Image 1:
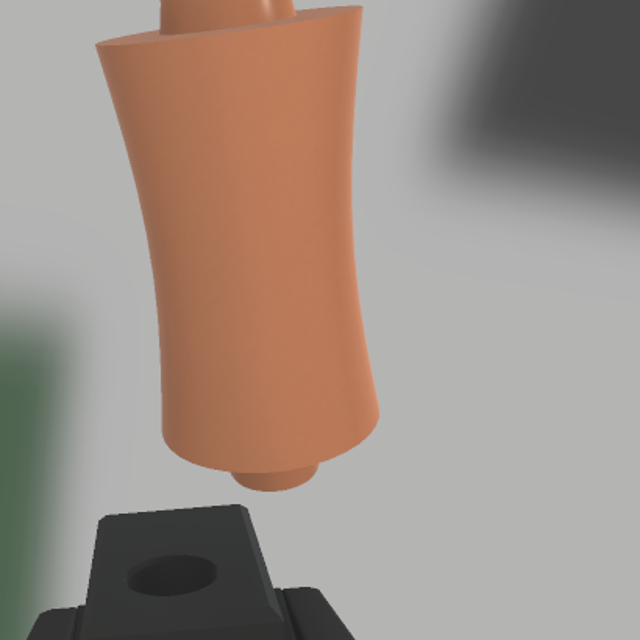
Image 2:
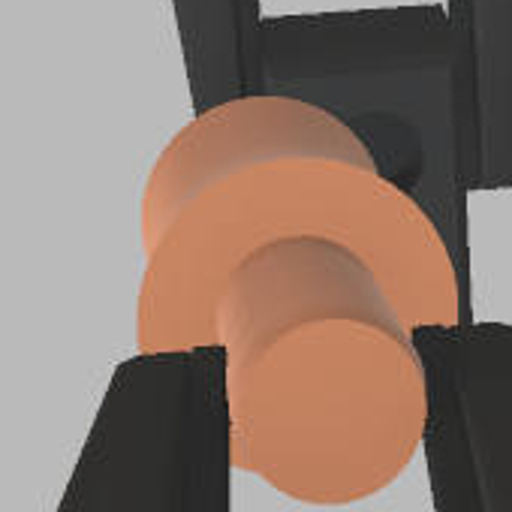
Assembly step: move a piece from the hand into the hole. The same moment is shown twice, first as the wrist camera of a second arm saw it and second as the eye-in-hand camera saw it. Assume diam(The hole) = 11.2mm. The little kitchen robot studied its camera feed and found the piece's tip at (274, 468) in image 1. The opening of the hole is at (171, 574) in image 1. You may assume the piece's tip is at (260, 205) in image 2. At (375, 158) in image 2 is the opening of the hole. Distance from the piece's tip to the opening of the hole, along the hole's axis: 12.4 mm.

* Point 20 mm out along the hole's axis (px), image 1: (158, 411)
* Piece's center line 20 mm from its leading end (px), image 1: (257, 304)
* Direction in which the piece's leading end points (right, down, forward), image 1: [0.13, 0.89, 0.44]
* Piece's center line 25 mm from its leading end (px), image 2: (278, 256)
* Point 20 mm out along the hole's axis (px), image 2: (389, 233)
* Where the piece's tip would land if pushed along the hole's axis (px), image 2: (259, 160)
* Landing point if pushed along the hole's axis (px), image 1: (279, 568)
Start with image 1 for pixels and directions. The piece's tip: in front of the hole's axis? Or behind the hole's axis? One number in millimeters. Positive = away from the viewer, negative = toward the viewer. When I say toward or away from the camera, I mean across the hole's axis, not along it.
-0.2
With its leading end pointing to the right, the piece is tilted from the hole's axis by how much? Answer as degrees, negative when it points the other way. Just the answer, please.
4
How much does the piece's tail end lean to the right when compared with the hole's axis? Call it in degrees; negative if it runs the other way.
-4
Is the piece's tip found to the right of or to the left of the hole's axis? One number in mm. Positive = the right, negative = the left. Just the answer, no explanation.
12.8
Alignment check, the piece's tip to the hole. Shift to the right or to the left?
Left
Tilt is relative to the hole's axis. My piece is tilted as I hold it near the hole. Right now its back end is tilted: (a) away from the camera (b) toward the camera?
b
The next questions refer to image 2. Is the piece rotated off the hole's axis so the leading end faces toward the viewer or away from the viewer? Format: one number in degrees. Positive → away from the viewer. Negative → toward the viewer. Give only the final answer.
13
